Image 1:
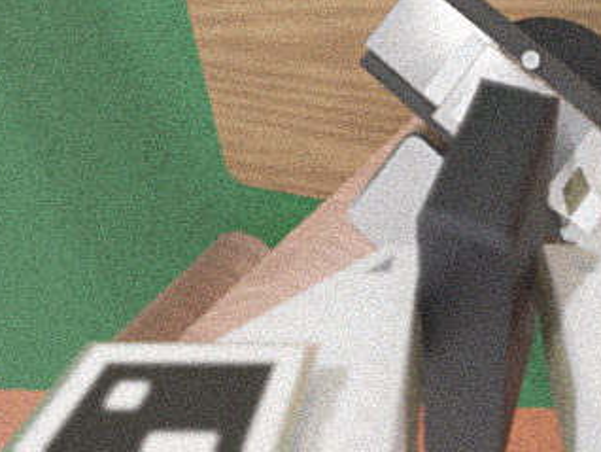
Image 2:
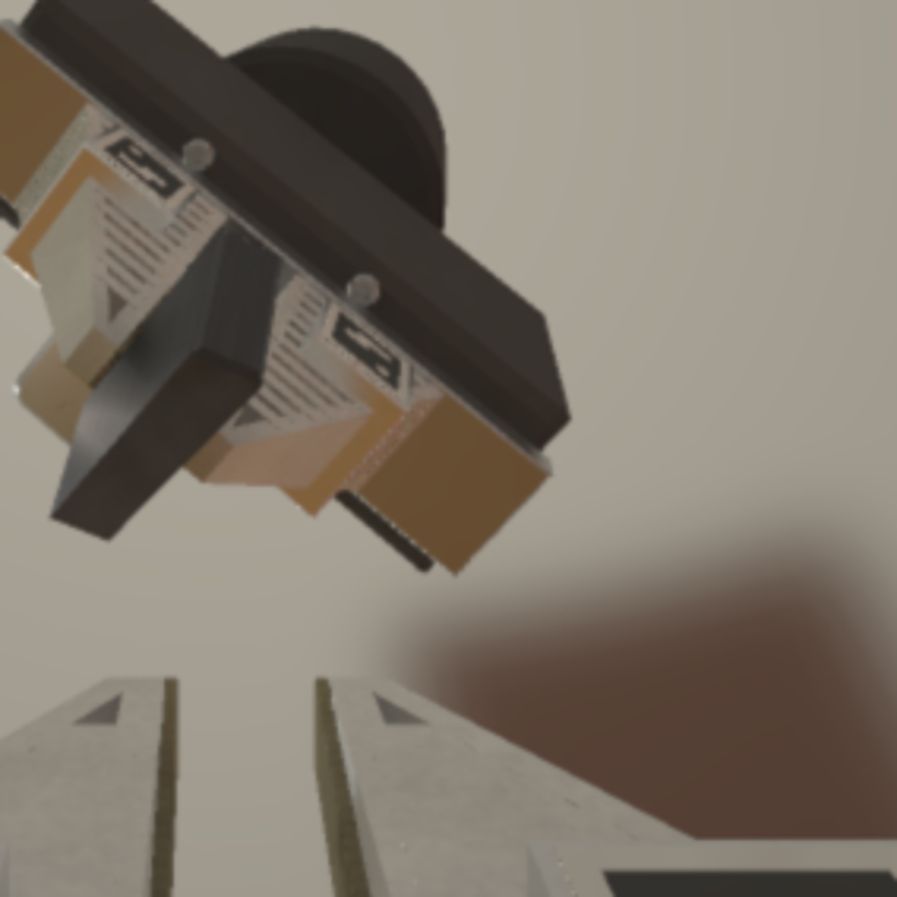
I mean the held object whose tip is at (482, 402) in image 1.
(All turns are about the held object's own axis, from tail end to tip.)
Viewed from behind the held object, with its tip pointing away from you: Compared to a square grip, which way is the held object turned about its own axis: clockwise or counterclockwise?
clockwise
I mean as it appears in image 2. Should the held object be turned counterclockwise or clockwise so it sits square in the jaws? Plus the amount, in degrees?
20 degrees clockwise
